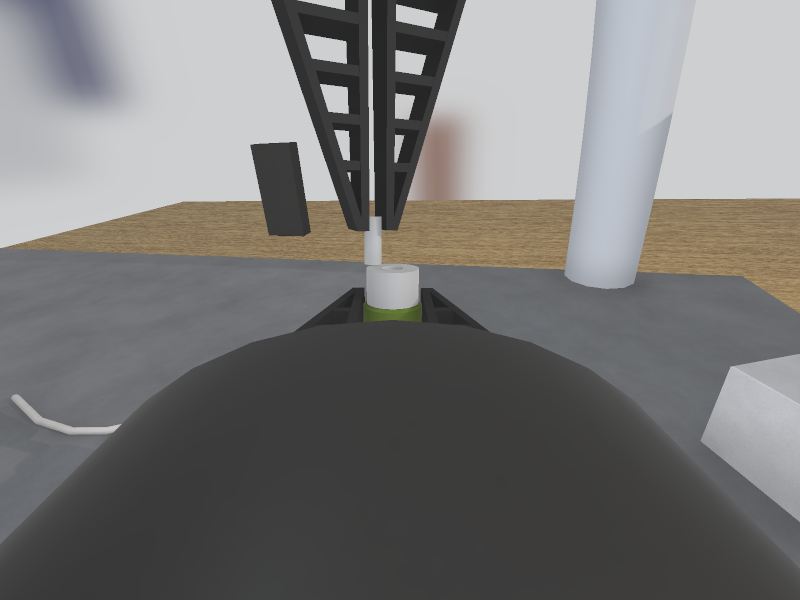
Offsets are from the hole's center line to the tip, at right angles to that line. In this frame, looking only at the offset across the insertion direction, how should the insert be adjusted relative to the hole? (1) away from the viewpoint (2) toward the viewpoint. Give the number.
2
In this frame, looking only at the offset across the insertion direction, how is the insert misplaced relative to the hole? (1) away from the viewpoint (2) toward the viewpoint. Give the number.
1
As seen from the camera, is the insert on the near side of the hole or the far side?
far
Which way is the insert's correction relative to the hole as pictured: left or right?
Right
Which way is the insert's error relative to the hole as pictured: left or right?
Left
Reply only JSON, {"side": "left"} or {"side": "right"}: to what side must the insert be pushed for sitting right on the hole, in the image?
{"side": "right"}
